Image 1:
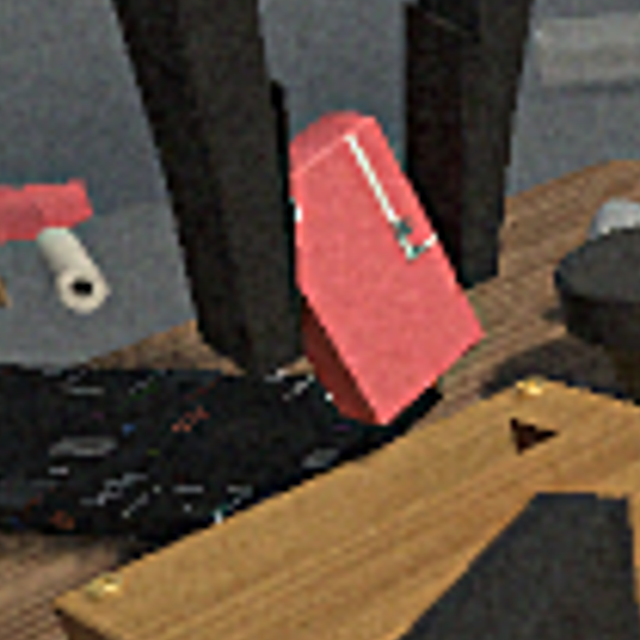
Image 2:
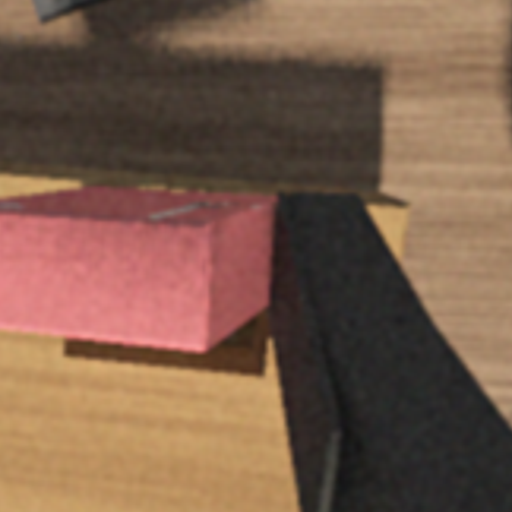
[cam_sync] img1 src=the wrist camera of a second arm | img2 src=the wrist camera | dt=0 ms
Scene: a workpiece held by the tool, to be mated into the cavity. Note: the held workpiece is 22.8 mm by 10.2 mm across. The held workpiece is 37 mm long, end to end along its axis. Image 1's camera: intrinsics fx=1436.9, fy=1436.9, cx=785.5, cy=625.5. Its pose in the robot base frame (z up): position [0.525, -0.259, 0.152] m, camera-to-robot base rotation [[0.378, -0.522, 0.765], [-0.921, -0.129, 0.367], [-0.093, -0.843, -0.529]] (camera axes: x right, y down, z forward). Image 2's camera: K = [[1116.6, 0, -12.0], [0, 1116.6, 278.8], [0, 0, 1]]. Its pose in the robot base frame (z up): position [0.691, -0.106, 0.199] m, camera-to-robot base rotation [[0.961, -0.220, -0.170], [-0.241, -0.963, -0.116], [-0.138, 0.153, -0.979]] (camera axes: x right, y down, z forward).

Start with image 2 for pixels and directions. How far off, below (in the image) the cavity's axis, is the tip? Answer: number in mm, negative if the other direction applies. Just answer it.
-11.4

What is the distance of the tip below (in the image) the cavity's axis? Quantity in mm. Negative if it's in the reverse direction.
-11.4

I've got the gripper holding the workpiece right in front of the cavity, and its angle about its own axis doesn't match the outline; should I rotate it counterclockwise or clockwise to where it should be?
Rotate it 3° clockwise.

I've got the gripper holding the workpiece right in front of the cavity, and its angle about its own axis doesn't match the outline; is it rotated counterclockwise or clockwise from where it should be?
It's rotated 3° counterclockwise from where it should be.

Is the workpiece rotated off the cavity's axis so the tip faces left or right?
Right

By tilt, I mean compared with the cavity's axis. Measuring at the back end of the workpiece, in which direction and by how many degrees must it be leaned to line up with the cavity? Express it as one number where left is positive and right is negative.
-16°

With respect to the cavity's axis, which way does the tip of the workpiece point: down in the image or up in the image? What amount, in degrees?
Down, 1 degree

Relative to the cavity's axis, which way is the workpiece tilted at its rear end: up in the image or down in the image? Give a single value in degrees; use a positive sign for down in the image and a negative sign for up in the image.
-1
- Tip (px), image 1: (415, 376)
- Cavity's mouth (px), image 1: (473, 455)
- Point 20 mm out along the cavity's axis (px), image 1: (444, 330)
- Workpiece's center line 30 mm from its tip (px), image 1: (318, 204)
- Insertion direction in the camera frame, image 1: [0.09, 0.84, 0.53]
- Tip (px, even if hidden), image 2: (185, 236)
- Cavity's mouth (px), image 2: (167, 319)
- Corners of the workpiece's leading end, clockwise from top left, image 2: (93, 190), (287, 200), (282, 285), (90, 269)
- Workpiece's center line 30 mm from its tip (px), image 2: (98, 265)
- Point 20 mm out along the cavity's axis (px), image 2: (171, 355)
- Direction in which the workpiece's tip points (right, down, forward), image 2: [0.41, -0.12, 0.90]
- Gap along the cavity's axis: 10.4 mm
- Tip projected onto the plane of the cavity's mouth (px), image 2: (182, 226)
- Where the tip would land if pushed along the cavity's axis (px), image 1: (430, 438)

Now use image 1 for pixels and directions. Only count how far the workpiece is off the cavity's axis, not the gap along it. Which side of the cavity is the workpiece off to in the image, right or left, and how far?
Left, 5.7 mm

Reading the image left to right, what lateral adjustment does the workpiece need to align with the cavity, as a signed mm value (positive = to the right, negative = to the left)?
+5.7 mm

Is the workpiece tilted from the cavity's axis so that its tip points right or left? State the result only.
Right

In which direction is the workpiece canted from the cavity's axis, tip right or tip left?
Right
